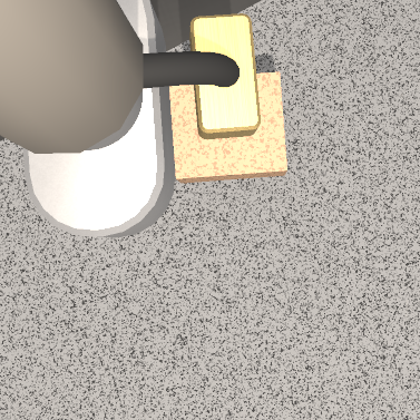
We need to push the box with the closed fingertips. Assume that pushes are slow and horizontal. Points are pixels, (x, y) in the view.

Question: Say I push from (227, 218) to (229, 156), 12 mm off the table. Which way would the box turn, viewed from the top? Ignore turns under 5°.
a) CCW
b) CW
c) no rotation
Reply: c

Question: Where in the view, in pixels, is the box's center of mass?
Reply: (228, 129)

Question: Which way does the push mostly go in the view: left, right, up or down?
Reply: up
